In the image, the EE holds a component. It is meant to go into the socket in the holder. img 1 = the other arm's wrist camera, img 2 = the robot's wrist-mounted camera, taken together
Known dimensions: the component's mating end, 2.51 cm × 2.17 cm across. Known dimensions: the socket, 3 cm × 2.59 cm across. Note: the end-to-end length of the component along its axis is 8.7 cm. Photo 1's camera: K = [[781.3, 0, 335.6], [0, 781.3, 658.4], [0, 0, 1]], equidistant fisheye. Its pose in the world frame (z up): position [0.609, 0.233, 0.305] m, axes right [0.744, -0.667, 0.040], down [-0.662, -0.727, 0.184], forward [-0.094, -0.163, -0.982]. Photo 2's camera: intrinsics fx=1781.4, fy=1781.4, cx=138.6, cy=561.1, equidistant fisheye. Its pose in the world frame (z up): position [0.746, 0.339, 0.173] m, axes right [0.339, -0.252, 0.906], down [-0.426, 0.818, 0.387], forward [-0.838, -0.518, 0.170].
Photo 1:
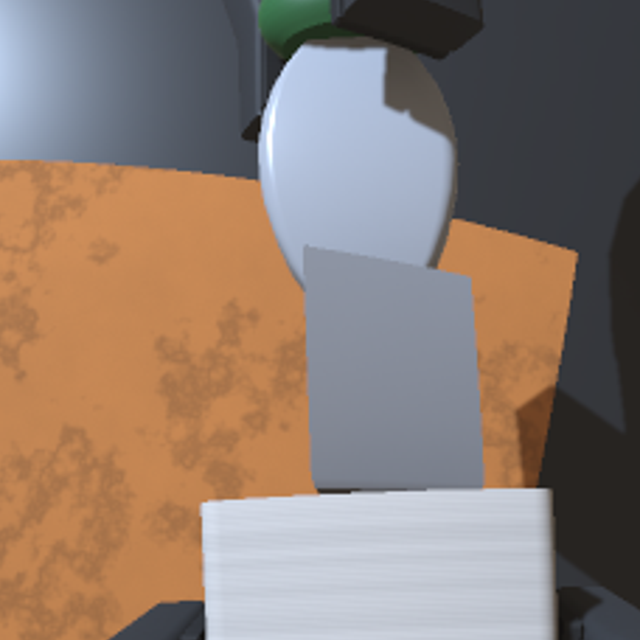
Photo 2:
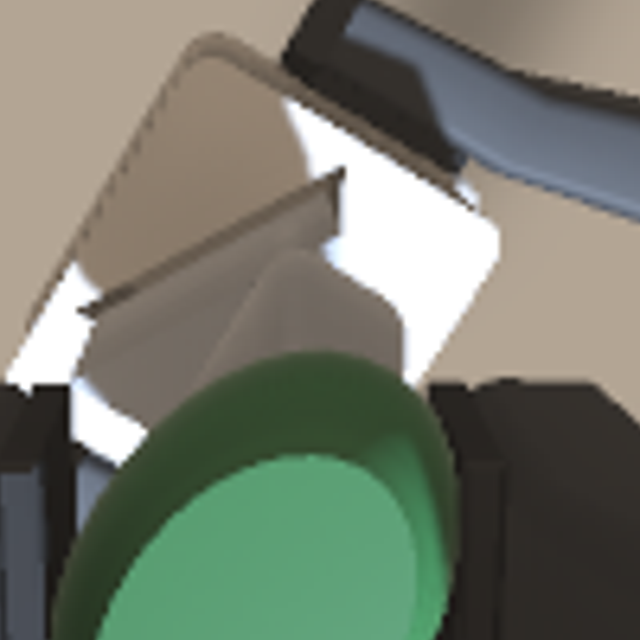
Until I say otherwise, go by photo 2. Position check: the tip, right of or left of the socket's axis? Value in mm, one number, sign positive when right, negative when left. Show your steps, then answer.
Tip at (246,316), socket at (251,314)
Gap along the axis ≈ 1.5 mm
Pushed straight in, it lands at (246,313)
Its miss has a component of 4.8 px left
Scale that way ≈ 10.27 px/mm
Offset = 4.8 / 10.27 = 0.5 mm
So: -0.5
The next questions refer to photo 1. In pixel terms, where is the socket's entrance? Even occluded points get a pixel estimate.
(377,507)
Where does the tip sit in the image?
(375,496)
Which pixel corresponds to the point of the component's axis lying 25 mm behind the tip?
(366,315)
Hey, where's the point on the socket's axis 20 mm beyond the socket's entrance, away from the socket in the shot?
(370,360)
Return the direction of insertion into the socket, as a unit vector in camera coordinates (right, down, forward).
[0.04, 0.99, 0.10]
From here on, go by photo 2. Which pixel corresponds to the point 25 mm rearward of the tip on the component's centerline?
(247,372)
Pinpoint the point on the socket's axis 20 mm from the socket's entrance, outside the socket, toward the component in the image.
(252,356)
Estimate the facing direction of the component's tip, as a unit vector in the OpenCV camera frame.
[0.06, -0.32, 0.95]
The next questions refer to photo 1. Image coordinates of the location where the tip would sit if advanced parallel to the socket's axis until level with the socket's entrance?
(375,507)
